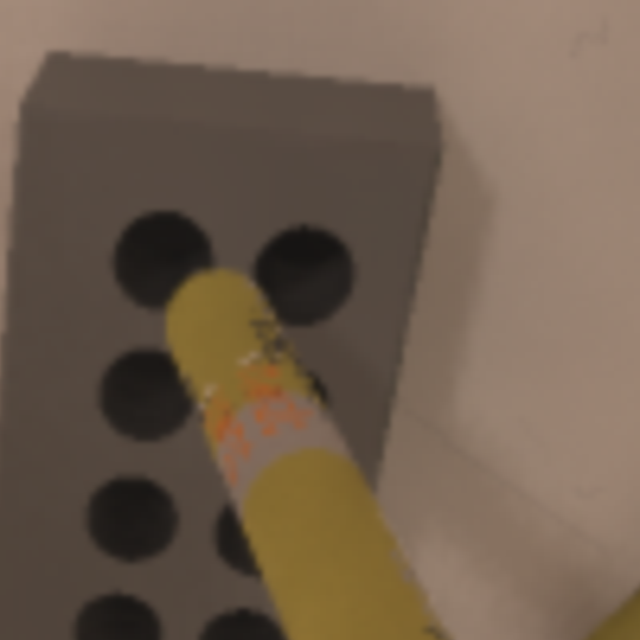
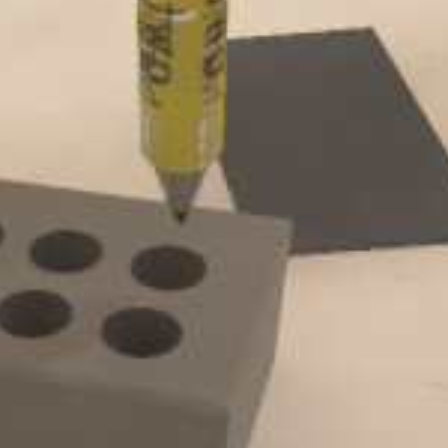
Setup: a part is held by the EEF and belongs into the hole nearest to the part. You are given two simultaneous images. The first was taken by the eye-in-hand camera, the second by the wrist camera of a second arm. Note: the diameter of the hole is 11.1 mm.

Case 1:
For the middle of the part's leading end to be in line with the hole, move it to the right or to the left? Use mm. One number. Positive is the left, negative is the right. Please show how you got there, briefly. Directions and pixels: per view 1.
Leading end at (194, 276), hole at (162, 261)
Gap along the axis ≈ 10.8 mm
Pushed straight in, it lands at (201, 246)
Its miss has a component of 33.9 px to the right
Scale that way ≈ 9.07 px/mm
Offset = 33.9 / 9.07 = 3.7 mm
Answer: 3.7
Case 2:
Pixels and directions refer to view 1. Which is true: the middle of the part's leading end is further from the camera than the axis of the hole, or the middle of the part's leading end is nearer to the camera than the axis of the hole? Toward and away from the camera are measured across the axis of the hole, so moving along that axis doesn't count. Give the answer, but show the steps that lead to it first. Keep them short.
View 1: leading end at (194, 276), hole at (162, 261)
View 2: leading end at (180, 221), hole at (168, 267)
Let g be the gap along the axis, d the offset away from view 1's camera, and s the offset to the right in view 1
s ≈ 3.7 mm
In view 1 it looks 0.7 mm out along the axis: 0.3 g + 0.95 d - 0.03 s = 0.7
In view 2 it looks 6.2 mm out along the axis: 0.81 g + 0.17 d - 0.56 s = 6.2
Solving: g = 10.7 mm, d = -2.5 mm
Answer: Nearer
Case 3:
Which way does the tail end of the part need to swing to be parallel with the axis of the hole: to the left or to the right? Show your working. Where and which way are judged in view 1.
Leading end at (194, 276)
50 mm back along its center line: (285, 466)
If it were straight, that would be at (158, 459)
The difference has a component of 126.0 px to the right
At about 11.8 px/mm, that's 126.0 / 11.8 = 10.7 mm
Its tail end leans asin(10.7 / 50) = 12° that way, so its leading end points to the left
Answer: Left
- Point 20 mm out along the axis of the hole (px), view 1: (148, 321)
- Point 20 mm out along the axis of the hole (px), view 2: (175, 145)
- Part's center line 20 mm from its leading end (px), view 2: (181, 108)
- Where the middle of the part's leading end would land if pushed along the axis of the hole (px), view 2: (176, 285)
